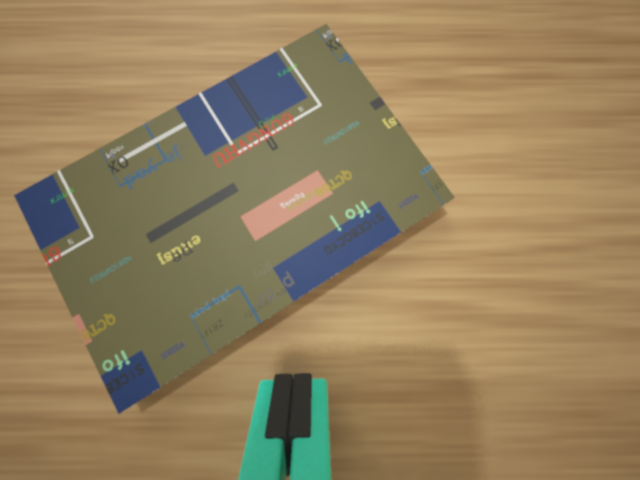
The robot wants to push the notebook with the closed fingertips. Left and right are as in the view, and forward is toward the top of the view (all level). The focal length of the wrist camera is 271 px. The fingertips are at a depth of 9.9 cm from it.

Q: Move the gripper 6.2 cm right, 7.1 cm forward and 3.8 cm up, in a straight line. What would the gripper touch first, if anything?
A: Nothing
